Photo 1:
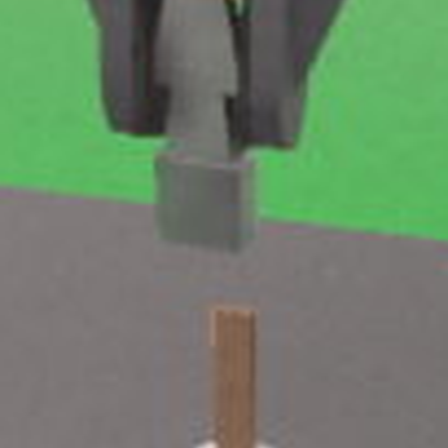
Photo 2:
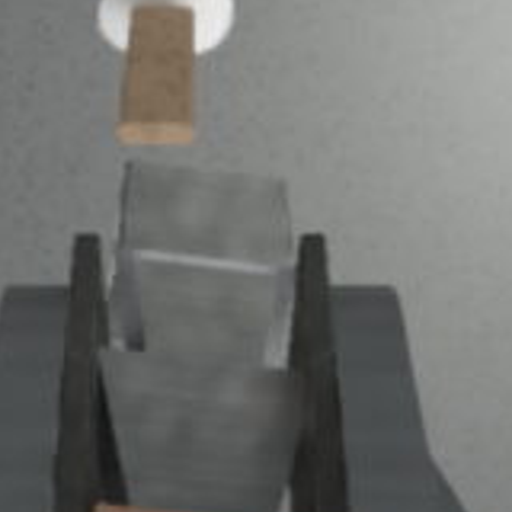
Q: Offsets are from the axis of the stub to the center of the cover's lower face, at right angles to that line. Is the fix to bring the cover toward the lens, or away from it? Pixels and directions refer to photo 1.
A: Toward the lens, 2 mm.

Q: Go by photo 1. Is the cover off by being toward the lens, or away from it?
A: Away from the lens, 2 mm.

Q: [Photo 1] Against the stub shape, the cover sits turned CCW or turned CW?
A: CW

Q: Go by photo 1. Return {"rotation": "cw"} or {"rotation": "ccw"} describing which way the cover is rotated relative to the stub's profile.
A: {"rotation": "cw"}

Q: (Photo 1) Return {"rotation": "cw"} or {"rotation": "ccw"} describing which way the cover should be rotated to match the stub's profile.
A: {"rotation": "ccw"}

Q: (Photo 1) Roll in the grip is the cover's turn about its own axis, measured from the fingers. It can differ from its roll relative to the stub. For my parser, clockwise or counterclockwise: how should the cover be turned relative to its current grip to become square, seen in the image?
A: counterclockwise

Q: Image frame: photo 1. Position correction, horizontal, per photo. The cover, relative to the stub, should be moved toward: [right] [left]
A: Right

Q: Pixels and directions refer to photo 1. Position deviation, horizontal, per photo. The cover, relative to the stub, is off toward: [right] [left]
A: Left

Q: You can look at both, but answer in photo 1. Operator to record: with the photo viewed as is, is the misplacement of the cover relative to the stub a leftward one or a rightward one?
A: Leftward
